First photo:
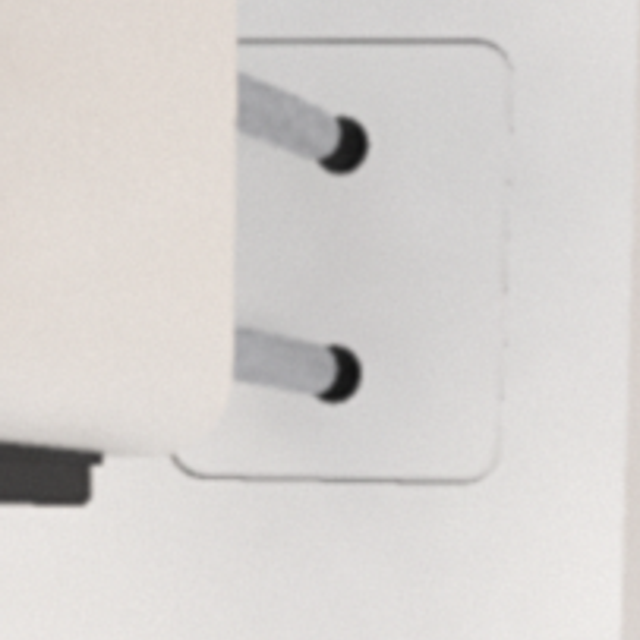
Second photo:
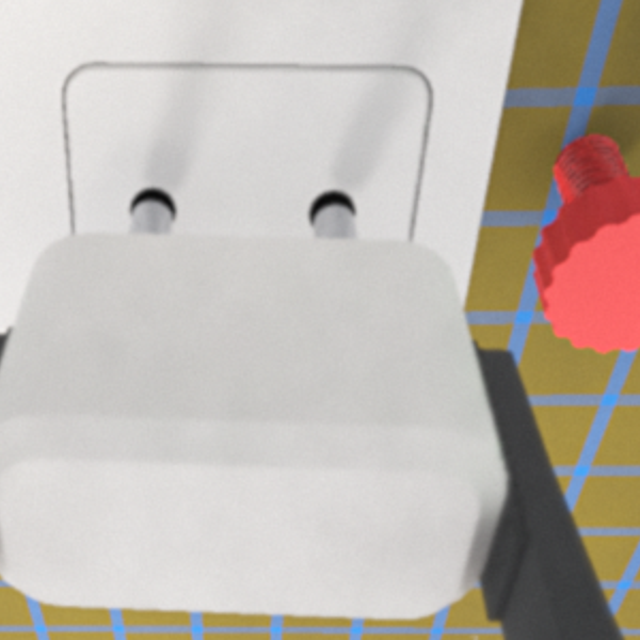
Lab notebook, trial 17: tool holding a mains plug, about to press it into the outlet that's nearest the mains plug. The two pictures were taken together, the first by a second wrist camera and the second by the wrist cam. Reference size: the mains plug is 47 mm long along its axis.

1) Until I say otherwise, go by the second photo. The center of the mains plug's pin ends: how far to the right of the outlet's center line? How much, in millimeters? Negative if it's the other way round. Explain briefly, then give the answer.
Tip at [242, 220], outlet at [242, 211]
Gap along the axis ≈ 2.4 mm
Pushed straight in, it lands at [242, 212]
Its miss has a component of 0.3 px to the right
Scale that way ≈ 9.43 px/mm
Offset = 0.3 / 9.43 = 0.0 mm
Answer: 0.0
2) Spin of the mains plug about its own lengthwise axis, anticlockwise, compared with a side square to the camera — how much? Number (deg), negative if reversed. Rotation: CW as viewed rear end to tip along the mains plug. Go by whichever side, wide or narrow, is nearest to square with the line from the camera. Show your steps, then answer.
Across its tip, its midline runs from [132, 218] to [354, 223]
Square to the camera, that would run from [132, 218] to [354, 222]
So it's rolled about 0°
Answer: 0
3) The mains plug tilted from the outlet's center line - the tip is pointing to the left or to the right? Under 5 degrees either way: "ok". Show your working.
Tip at [242, 220]
30 mm back along its center line: [237, 395]
If it were straight, that would be at [246, 367]
The difference has a component of 9.6 px to the left
At about 12.22 px/mm, that's 9.6 / 12.22 = 0.8 mm
Its rear end leans asin(0.8 / 30) = 2° that way, so its tip points to the right
Answer: ok
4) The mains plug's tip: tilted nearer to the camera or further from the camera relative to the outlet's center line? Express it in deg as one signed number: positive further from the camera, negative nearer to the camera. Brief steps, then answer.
Tip at [242, 220]
30 mm back along its center line: [237, 395]
If it were straight, that would be at [246, 367]
The difference has a component of 28.6 px further from the camera
At about 10.55 px/mm, that's 28.6 / 10.55 = 2.7 mm
Its rear end leans asin(2.7 / 30) = 5° that way, so its tip points nearer to the camera
Answer: -5
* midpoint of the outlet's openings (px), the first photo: [337, 259]
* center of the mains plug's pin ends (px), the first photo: [314, 252]
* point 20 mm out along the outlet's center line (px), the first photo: [109, 188]
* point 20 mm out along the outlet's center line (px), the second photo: [244, 297]
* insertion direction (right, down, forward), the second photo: [0.03, -0.62, 0.78]
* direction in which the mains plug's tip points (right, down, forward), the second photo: [0.05, -0.69, 0.72]
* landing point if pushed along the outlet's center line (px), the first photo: [337, 259]
